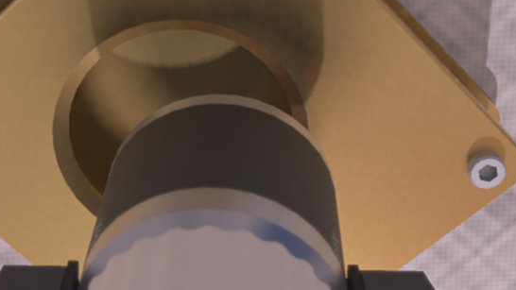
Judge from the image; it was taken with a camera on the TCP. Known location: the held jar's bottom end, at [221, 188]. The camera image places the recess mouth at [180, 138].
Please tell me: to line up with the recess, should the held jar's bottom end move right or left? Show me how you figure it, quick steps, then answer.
Leading end at [221, 188], recess at [180, 138]
Gap along the axis ≈ 7.4 mm
Pushed straight in, it lands at [220, 161]
Its miss has a component of 40.5 px right
Scale that way ≈ 6.99 px/mm
Offset = 40.5 / 6.99 = 5.8 mm
So: Left
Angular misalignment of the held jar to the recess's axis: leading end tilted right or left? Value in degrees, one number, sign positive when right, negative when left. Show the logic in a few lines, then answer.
Leading end at [221, 188]
20 mm back along its center line: [214, 276]
If it were straight, that would be at [224, 277]
The difference has a component of 9.4 px left
At about 8.45 px/mm, that's 9.4 / 8.45 = 1.1 mm
Its tail end leans asin(1.1 / 20) = 3° that way, so its leading end points right
So: +3
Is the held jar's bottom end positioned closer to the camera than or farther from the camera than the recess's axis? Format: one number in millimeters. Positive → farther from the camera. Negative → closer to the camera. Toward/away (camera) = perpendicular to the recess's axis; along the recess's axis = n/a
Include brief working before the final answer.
Leading end at [221, 188], recess at [180, 138]
Gap along the axis ≈ 7.4 mm
Pushed straight in, it lands at [220, 161]
Its miss has a component of 22.5 px farther from the camera
Scale that way ≈ 6.13 px/mm
Offset = 22.5 / 6.13 = 3.7 mm
So: +3.7
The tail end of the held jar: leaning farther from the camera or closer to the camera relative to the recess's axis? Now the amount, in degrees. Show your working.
If it were straight, the held jar would be seen about 31° from end-on
It's seen about 31° from end-on
Its tail end leans 31 - 31 = 0°
So: 0°
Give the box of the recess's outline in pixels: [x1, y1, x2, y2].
[67, 34, 294, 234]
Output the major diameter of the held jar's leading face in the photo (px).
193 px
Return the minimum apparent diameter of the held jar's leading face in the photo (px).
166 px
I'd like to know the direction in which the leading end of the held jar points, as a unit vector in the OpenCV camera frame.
[0.07, -0.38, 0.92]
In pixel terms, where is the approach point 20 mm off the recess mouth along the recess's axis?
[176, 216]
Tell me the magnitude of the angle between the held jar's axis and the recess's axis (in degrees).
3°
